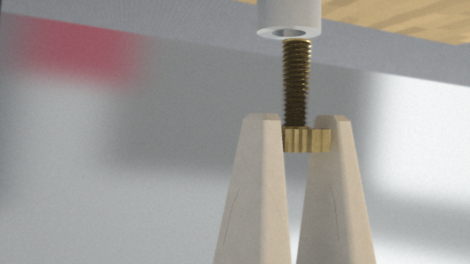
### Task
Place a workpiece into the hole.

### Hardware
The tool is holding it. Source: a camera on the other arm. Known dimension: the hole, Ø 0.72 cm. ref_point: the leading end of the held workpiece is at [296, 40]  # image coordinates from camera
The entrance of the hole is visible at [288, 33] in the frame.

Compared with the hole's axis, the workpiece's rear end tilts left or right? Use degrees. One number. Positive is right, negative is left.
-1
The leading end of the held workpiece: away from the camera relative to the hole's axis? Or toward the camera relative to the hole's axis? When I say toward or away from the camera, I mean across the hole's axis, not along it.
Toward
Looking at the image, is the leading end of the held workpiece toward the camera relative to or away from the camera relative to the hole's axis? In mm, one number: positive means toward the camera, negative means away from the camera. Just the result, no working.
3.6
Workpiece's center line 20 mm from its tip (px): [294, 140]
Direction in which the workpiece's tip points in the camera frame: [0.02, -1.00, 0.01]
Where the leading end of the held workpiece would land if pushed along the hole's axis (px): [296, 29]
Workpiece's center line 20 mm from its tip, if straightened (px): [296, 140]
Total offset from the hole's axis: 3.9 mm
